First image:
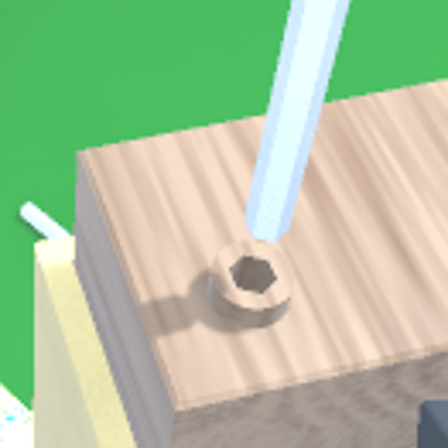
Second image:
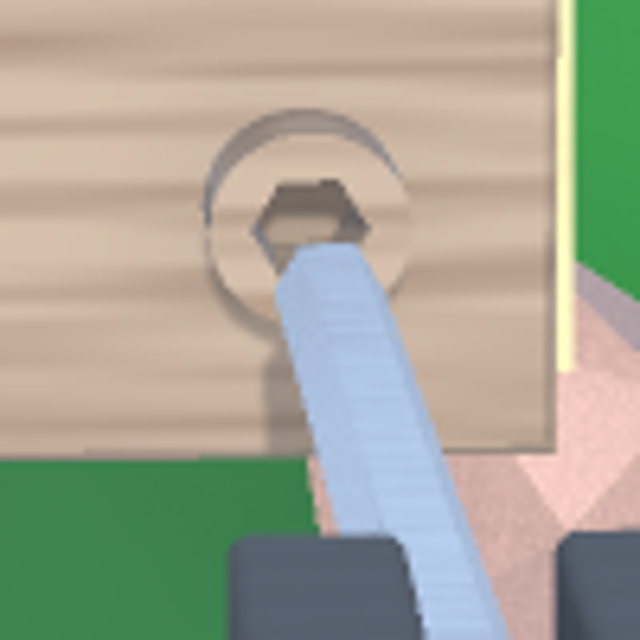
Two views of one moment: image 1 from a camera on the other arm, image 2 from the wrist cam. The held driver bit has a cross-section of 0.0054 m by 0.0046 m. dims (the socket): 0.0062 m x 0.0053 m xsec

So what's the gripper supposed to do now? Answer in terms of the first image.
It's lined up and straight, so push it straight in.
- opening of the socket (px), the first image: (252, 274)
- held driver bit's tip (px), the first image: (265, 226)
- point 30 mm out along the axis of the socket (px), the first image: (290, 113)
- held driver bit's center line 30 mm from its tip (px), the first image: (308, 49)
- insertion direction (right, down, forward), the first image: [0.04, 0.66, 0.75]
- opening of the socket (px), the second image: (310, 230)
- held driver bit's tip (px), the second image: (327, 287)
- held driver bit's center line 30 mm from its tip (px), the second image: (402, 522)
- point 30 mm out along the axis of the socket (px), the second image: (370, 439)
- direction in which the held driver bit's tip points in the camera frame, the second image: [0.03, -0.19, 0.98]
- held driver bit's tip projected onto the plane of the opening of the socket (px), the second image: (310, 226)
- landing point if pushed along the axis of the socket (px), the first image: (254, 273)
